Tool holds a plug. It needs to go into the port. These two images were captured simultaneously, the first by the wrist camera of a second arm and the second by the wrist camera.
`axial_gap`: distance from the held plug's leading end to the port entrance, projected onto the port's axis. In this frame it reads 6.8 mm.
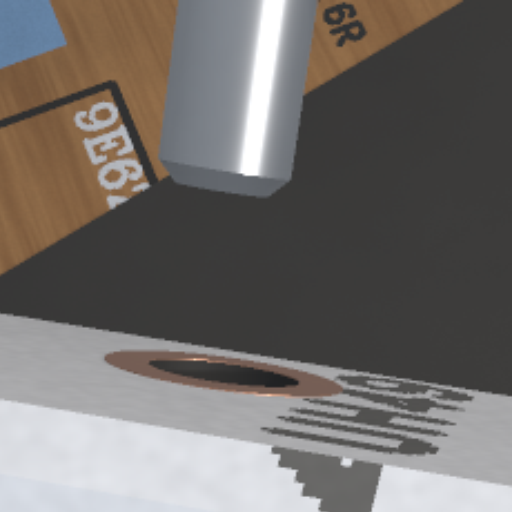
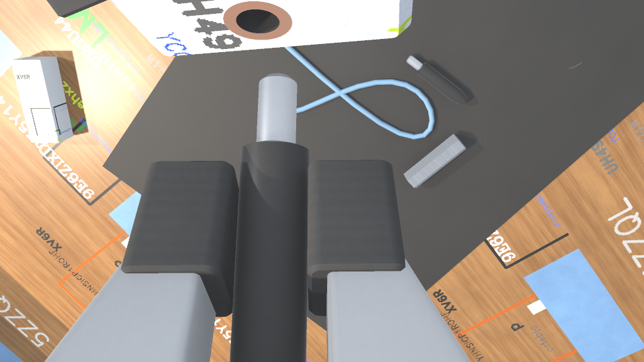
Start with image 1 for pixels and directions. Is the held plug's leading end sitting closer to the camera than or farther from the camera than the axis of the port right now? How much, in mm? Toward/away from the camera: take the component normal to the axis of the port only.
4.7 mm farther

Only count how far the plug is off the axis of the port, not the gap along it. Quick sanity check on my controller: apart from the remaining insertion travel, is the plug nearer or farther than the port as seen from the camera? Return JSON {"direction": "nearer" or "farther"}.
{"direction": "farther"}

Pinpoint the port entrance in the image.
(224, 373)

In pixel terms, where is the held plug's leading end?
(221, 189)

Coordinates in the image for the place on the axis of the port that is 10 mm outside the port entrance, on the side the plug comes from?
(257, 111)

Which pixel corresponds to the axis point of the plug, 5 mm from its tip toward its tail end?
(239, 62)

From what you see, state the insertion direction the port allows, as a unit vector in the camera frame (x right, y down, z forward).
[-0.14, 0.95, 0.28]

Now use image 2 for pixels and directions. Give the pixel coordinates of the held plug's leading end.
(278, 79)

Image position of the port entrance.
(257, 21)

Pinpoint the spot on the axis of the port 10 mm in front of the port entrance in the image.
(256, 87)

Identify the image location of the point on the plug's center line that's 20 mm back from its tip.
(273, 215)

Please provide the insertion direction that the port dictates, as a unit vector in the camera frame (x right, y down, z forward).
[-0.01, -0.97, 0.24]

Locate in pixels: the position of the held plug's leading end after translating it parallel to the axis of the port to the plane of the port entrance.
(278, 36)

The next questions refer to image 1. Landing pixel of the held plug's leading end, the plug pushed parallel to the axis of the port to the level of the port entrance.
(201, 355)

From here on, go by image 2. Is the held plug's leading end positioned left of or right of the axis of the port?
right

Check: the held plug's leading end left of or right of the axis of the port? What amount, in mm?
3.0 mm right
